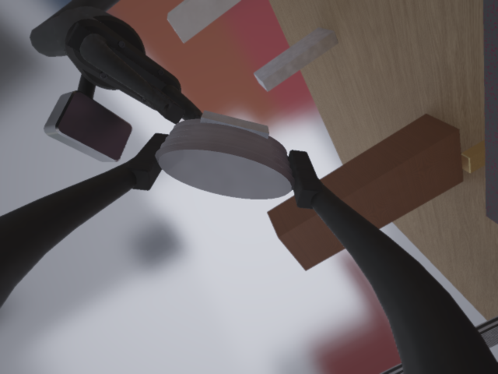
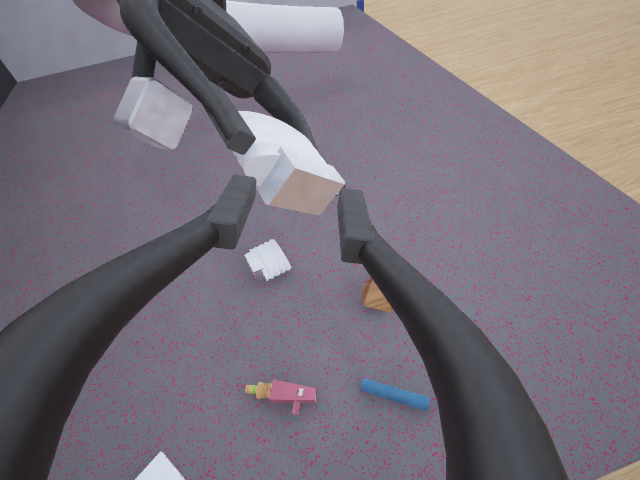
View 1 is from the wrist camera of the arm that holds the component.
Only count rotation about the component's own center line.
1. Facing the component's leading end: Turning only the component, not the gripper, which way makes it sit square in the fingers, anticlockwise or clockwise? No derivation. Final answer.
clockwise

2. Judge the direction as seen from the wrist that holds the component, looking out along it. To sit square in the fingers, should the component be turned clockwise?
no
